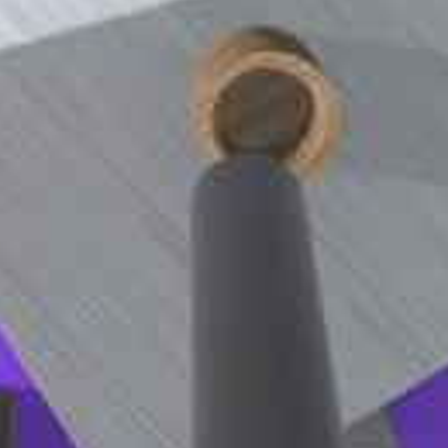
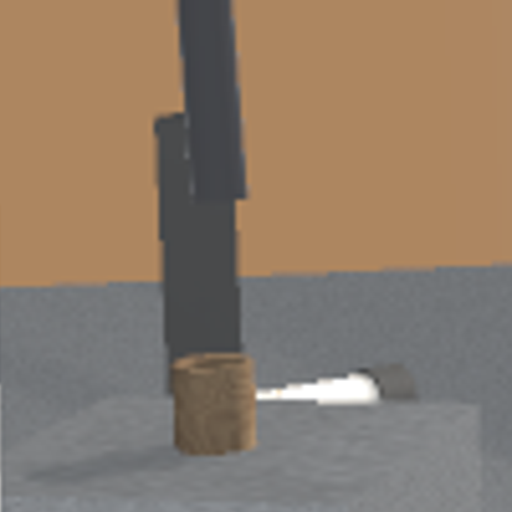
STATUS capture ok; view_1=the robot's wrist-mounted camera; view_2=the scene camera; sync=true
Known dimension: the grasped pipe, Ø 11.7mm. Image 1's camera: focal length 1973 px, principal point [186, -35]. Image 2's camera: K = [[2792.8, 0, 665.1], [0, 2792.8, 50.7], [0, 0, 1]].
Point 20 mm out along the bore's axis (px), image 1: [285, 161]
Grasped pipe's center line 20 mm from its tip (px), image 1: [254, 288]
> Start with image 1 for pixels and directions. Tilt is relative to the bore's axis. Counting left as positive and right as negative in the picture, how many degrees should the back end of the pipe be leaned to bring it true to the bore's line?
-3°
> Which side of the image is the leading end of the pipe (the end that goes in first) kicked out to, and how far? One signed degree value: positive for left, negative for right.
-3°
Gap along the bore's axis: 3.30 cm
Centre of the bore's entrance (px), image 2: [212, 361]
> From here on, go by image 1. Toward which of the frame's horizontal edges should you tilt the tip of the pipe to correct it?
Toward the bottom edge
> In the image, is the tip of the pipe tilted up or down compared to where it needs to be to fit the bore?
up
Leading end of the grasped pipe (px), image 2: [219, 201]
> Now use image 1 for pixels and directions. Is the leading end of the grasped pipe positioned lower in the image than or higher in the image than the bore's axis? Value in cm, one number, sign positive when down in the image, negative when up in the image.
0.17
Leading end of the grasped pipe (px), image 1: [248, 208]
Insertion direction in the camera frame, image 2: [0.03, 1.00, 0.09]
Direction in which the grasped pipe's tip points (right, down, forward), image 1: [0.00, -0.24, 0.97]
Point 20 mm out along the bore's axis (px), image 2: [208, 267]
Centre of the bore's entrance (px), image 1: [269, 122]
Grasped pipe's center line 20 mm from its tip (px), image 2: [212, 105]
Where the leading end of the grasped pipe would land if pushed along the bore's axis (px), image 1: [226, 136]
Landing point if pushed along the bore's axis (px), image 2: [227, 356]
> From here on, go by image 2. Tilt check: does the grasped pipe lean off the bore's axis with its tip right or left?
Right
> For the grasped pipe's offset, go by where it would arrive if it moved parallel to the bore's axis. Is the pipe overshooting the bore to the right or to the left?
right
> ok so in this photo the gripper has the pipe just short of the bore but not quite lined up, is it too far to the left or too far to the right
too far to the right
